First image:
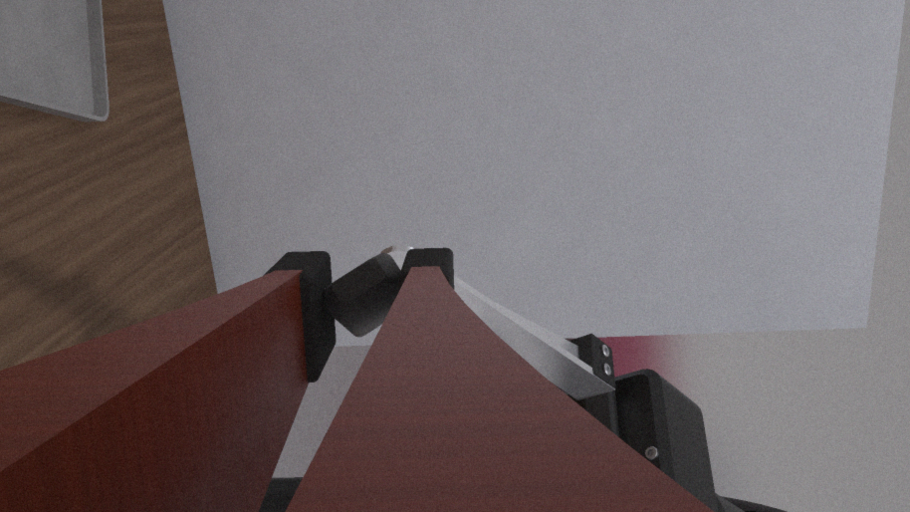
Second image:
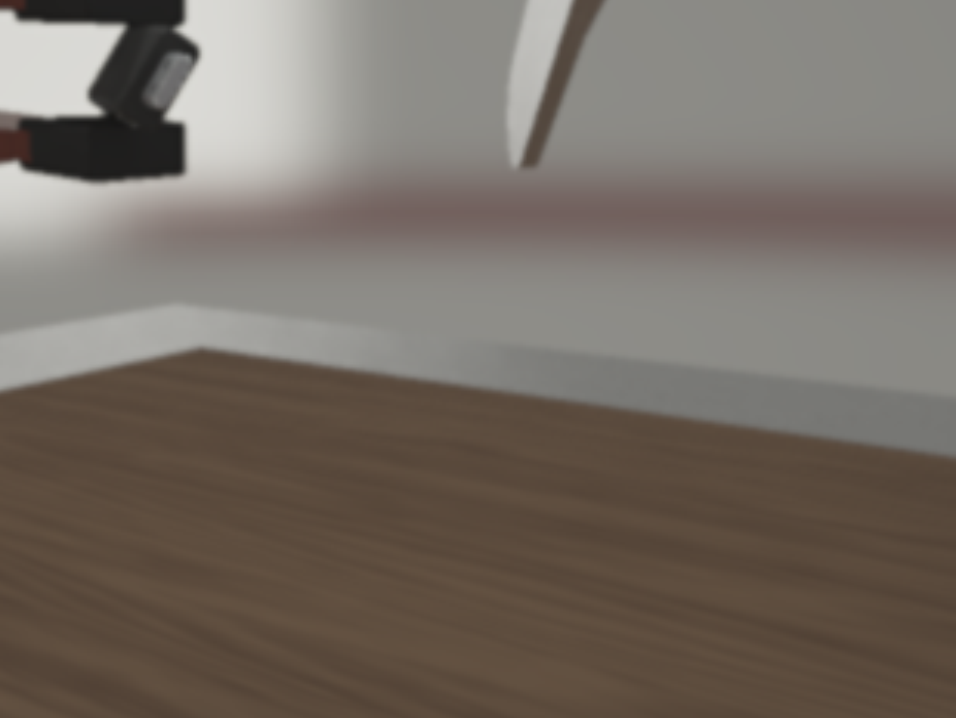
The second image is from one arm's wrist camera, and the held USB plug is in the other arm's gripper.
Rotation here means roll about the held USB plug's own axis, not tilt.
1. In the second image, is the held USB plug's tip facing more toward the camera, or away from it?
Toward

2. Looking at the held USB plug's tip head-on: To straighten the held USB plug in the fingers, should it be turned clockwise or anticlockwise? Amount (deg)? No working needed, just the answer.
Anticlockwise, 32°

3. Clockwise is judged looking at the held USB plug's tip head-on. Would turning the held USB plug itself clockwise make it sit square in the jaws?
No

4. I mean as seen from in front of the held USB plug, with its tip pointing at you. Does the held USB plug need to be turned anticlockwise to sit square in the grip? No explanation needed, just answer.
Yes

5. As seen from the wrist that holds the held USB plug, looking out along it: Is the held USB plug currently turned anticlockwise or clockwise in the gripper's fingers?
Anticlockwise
